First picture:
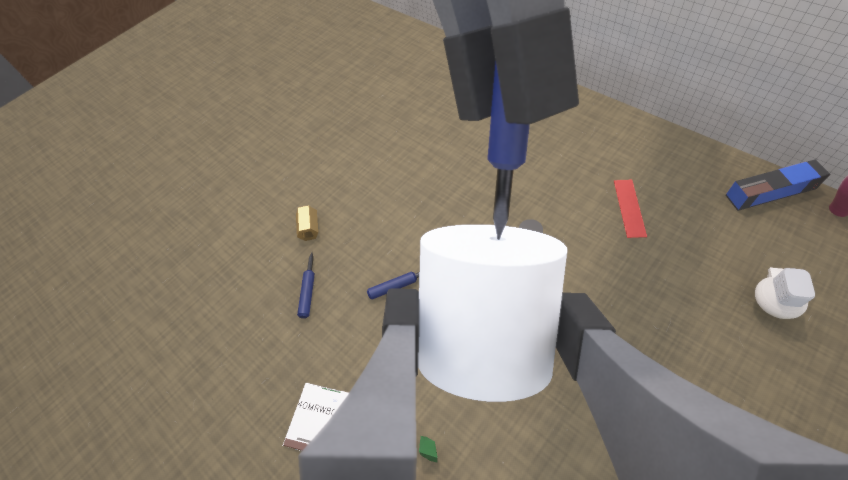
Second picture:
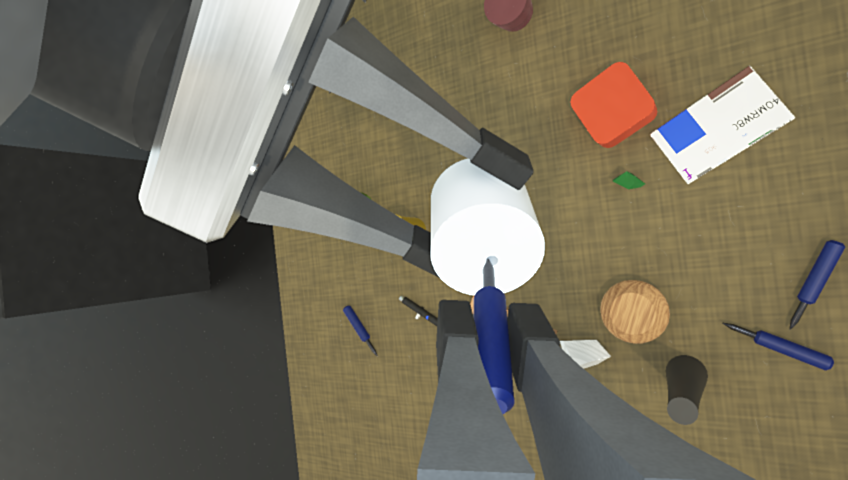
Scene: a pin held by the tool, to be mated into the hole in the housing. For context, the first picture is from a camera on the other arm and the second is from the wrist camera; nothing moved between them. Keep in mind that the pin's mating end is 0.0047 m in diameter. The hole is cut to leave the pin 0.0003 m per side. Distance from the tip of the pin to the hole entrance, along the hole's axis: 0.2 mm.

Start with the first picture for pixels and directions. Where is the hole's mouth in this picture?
(497, 238)

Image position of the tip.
(498, 239)

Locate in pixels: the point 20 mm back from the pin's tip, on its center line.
(504, 175)

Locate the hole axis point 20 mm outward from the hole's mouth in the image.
(502, 174)

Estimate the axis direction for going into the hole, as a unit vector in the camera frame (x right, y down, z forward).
[-0.03, 0.96, 0.27]

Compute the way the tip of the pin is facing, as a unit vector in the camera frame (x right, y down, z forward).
[-0.03, 0.93, 0.36]

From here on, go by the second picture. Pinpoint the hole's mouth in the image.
(491, 260)

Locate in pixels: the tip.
(488, 259)

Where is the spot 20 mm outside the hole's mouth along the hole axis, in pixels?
(497, 294)

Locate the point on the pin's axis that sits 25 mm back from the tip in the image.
(489, 299)

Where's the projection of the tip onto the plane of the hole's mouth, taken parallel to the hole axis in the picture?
(487, 258)

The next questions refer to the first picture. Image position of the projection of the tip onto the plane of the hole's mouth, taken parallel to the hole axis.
(498, 240)

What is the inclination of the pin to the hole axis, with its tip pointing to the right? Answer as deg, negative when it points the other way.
-1

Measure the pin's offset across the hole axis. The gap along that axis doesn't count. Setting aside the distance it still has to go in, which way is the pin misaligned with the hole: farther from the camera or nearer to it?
Nearer
